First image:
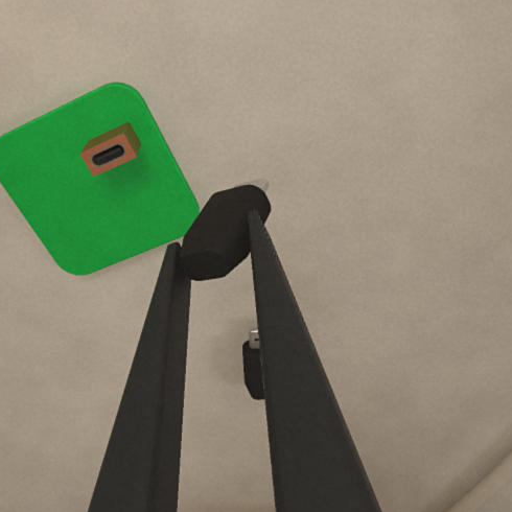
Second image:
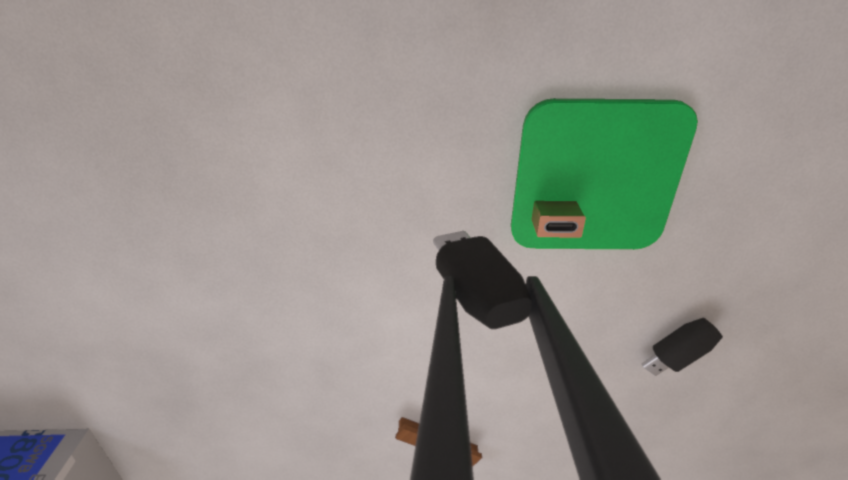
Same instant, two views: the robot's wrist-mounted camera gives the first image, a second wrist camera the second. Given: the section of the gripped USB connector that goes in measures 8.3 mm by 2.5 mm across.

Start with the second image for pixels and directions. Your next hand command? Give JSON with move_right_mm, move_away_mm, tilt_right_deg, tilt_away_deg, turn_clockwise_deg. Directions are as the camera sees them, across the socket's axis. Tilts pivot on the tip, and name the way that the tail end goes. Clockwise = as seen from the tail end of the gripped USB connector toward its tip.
{"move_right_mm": 27.0, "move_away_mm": 21.8, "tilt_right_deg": -20, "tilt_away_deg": -7, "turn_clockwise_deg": 0}
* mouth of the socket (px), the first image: (108, 155)
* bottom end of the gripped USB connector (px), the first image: (251, 186)
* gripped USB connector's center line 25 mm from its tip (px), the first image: (207, 258)
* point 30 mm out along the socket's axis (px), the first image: (81, 208)
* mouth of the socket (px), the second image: (561, 226)
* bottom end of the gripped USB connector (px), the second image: (449, 237)
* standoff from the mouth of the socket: 24.8 mm
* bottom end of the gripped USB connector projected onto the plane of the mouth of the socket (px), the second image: (446, 187)
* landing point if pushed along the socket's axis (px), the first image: (248, 144)

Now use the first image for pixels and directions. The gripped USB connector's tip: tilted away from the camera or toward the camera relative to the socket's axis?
toward

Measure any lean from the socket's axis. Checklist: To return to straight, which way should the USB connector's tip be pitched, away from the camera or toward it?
The tip should be pitched 13° away from the camera.

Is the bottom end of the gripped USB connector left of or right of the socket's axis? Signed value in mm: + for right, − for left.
+32.8

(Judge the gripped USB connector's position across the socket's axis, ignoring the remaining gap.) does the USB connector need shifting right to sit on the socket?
no
